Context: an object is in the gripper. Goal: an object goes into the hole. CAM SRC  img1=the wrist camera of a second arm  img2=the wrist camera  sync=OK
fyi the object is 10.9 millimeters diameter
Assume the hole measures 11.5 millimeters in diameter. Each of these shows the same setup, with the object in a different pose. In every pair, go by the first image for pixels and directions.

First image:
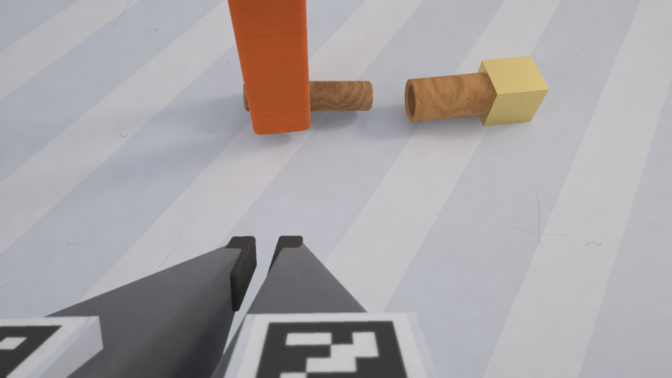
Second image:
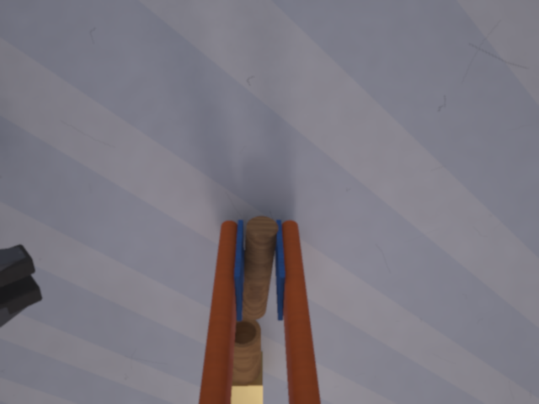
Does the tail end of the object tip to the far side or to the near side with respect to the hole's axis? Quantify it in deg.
1° to the far side

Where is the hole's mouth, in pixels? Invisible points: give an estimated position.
(410, 100)

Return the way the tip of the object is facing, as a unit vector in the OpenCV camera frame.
[1.00, -0.02, 0.09]

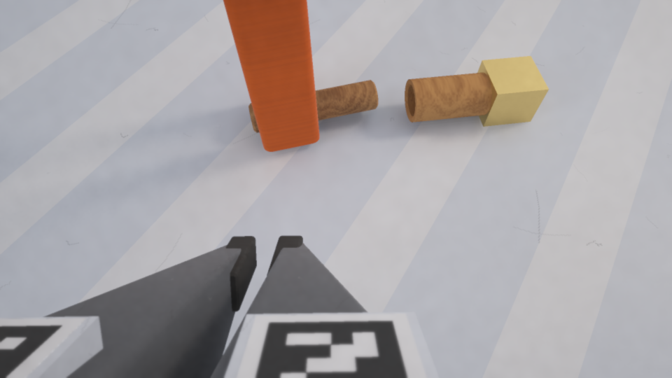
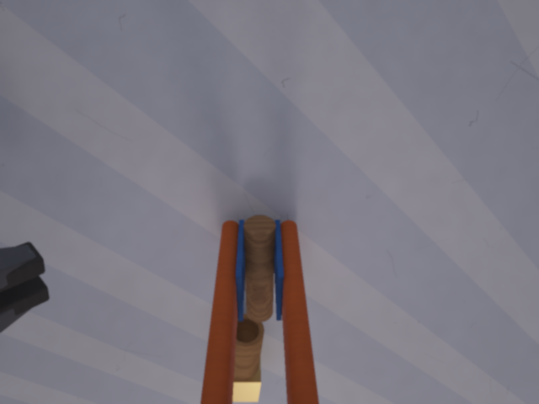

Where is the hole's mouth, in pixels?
(410, 100)

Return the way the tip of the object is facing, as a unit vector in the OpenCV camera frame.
[0.97, -0.21, 0.09]

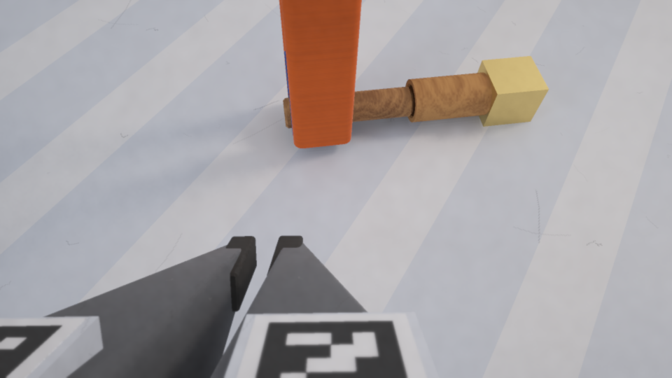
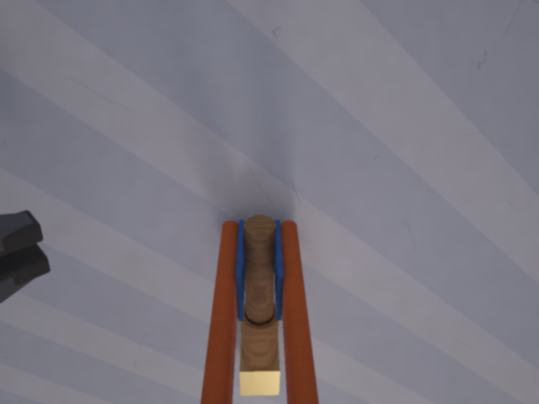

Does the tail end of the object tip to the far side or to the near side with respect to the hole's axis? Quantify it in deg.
0°

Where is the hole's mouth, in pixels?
(410, 100)

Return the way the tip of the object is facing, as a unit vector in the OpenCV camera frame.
[0.99, -0.11, 0.10]

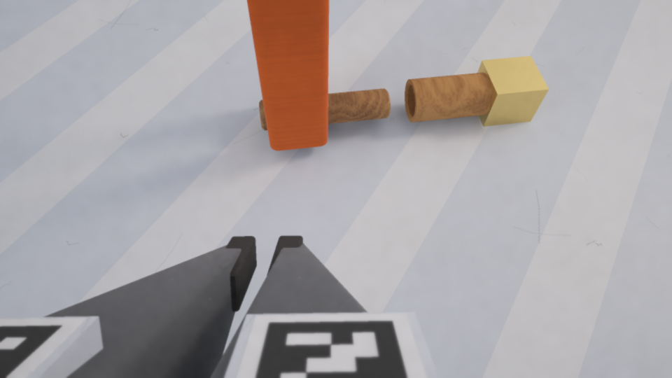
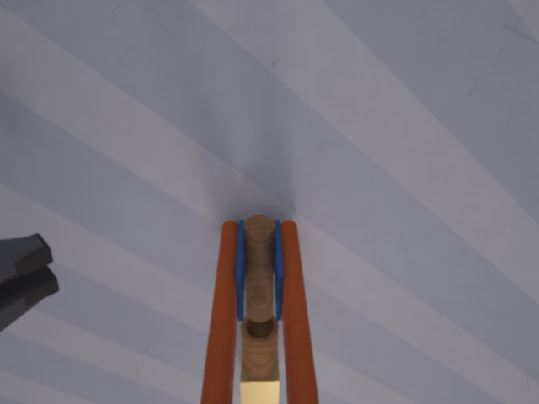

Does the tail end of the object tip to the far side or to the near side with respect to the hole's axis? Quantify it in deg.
0°

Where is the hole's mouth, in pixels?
(410, 100)

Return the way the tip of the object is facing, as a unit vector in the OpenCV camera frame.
[0.99, -0.11, 0.10]

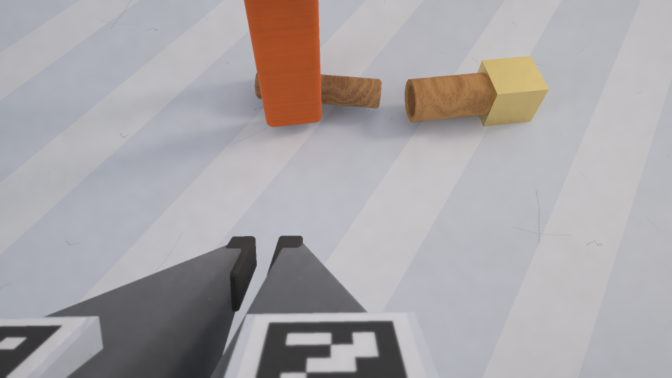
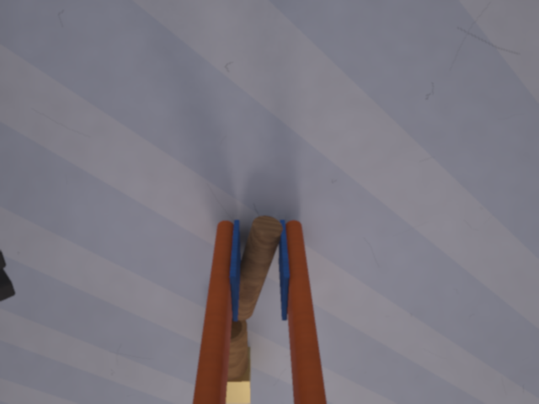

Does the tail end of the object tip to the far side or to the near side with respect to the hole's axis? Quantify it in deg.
10° to the far side

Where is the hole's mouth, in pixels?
(410, 100)

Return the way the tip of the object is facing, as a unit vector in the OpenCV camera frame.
[1.00, 0.09, -0.03]
